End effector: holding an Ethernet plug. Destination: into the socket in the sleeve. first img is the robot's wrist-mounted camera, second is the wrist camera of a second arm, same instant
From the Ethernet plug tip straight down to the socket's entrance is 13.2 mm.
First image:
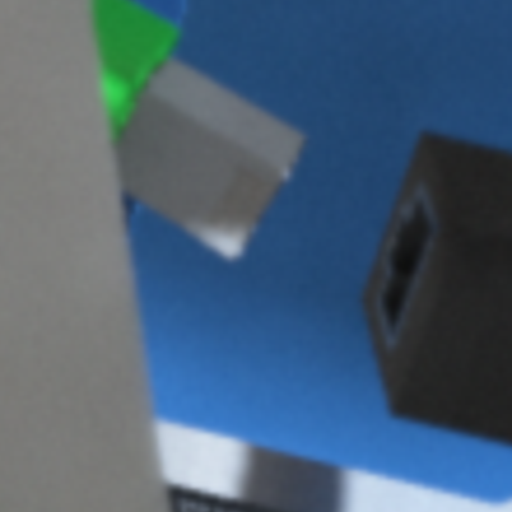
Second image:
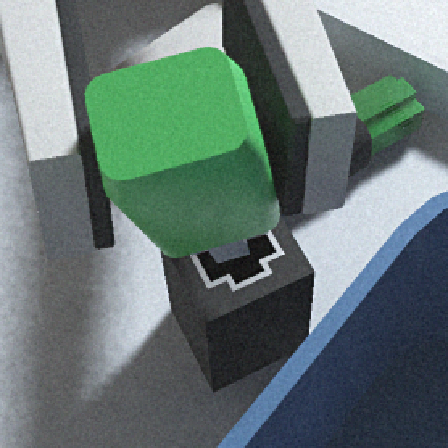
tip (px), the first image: [271, 199]
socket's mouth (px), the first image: [406, 266]
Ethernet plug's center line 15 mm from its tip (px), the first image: [132, 115]
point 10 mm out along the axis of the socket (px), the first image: [299, 240]
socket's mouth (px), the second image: [234, 250]
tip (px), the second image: [224, 223]
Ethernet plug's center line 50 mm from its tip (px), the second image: [166, 114]
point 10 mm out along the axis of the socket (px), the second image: [233, 218]
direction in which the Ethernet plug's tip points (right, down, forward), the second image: [0.02, 0.30, 0.95]
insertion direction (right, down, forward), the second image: [-0.05, 0.60, 0.80]
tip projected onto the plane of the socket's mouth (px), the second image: [227, 266]
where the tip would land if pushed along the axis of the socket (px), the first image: [410, 233]

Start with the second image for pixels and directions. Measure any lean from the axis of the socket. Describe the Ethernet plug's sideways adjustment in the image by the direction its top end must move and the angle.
Right, 5.4°

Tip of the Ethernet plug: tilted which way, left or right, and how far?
5.4° to the right

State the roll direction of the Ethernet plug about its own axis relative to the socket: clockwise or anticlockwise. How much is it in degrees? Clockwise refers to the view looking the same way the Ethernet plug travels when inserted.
clockwise, 12.8°

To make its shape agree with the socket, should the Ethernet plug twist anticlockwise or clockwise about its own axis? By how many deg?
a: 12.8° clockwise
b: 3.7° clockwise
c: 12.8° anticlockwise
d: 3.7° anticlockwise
c

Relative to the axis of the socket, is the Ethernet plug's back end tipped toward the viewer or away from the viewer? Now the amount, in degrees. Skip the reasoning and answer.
toward, 19.0°

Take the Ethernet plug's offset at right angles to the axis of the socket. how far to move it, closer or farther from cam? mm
farther, 2.9 mm

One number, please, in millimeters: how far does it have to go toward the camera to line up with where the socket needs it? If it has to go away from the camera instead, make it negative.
-2.9 mm

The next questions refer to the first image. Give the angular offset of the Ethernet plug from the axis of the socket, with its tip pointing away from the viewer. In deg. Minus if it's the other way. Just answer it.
-8.2
